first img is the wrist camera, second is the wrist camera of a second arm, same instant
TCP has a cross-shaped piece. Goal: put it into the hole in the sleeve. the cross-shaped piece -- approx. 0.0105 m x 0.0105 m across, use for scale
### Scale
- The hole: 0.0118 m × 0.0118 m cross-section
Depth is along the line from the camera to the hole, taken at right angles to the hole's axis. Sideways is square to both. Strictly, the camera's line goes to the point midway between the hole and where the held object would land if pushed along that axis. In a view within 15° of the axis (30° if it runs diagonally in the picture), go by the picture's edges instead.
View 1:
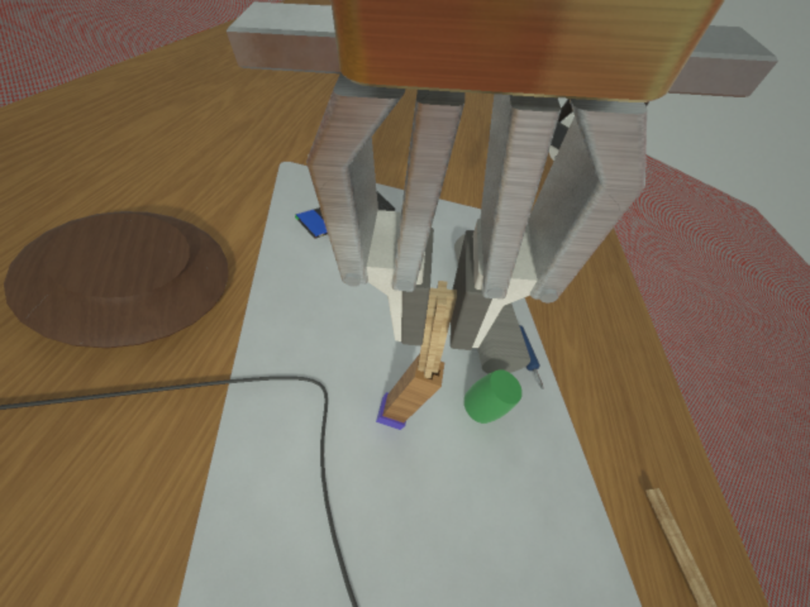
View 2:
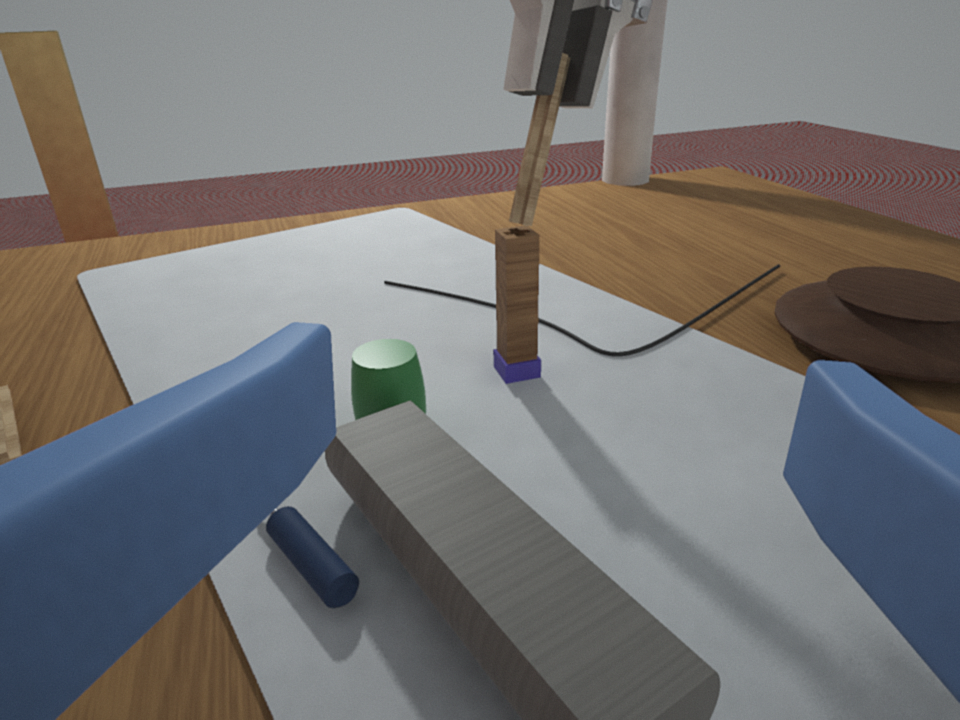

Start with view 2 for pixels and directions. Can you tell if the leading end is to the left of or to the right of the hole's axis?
right
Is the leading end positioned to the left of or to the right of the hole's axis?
right
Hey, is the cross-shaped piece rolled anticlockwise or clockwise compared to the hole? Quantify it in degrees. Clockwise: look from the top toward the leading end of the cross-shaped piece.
anticlockwise, 8 degrees
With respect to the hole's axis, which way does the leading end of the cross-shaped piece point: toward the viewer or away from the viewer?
toward
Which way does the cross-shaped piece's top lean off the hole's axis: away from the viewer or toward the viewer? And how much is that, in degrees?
away, 14 degrees
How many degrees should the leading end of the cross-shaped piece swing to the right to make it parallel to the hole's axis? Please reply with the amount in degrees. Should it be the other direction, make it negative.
13
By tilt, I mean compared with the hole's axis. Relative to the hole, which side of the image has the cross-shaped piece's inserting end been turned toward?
Left
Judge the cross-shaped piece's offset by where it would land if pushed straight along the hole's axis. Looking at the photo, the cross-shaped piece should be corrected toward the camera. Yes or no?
Yes
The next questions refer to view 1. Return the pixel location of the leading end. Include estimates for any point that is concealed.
(428,368)
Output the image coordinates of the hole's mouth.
(430,369)
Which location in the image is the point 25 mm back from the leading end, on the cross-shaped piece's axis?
(431,348)
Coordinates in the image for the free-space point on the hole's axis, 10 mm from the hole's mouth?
(437,361)
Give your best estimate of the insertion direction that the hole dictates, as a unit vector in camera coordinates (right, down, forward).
[-0.33, 0.58, 0.74]
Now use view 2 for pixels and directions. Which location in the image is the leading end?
(520,223)
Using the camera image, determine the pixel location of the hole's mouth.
(516,232)
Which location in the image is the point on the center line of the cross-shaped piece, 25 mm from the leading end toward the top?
(533,167)
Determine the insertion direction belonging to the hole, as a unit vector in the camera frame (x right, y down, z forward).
[0.03, 0.88, 0.48]
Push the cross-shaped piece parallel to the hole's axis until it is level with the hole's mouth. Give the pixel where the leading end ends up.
(520,230)
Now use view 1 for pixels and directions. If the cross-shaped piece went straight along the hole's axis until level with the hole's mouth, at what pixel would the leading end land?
(425,371)
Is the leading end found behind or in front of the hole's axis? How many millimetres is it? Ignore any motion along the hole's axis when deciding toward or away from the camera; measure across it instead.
in front, 2.7 mm
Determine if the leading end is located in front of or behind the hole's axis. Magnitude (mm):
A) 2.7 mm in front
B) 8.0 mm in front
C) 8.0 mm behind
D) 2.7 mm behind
A
